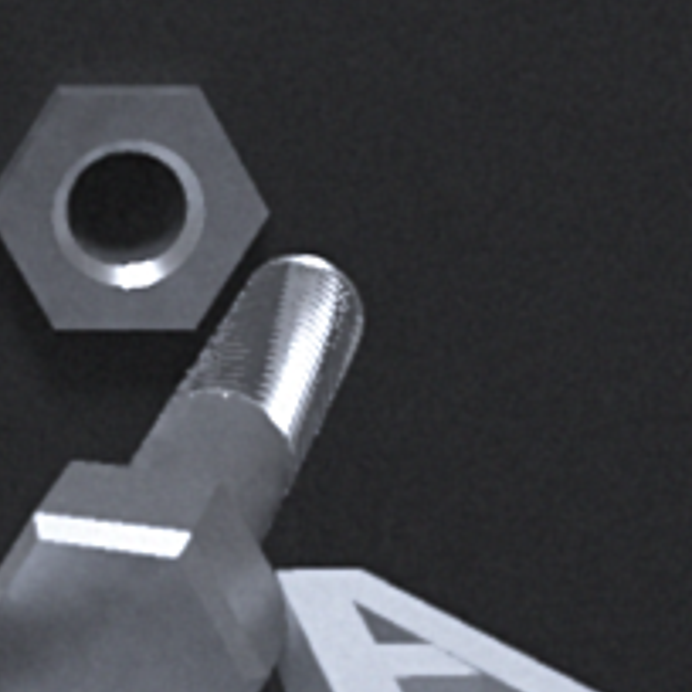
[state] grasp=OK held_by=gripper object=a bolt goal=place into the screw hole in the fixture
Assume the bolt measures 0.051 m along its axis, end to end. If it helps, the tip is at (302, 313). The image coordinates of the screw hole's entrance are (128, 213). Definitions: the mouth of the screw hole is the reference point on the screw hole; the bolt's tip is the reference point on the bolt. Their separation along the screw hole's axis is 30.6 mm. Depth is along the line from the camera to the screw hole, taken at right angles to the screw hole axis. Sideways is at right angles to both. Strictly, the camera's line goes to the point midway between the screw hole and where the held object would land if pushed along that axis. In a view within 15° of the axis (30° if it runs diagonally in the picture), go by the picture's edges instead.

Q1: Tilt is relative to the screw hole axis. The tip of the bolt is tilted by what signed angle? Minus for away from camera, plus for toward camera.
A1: -12°
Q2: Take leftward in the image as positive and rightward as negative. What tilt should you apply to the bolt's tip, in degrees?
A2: 18°
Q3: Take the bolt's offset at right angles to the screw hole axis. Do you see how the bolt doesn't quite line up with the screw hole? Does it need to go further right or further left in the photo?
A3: It needs to go further left.
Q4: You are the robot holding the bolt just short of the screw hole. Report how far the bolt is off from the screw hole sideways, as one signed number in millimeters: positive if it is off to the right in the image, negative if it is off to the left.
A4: +7.3 mm
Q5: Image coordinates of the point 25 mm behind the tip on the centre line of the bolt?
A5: (223, 453)
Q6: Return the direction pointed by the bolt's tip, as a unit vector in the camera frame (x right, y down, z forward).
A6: [0.35, -0.16, 0.92]
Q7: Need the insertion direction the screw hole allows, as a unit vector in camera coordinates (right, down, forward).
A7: [-0.02, -0.20, 0.98]
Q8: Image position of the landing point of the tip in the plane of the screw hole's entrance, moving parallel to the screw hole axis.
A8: (216, 169)
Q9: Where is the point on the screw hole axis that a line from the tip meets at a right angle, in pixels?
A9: (199, 364)
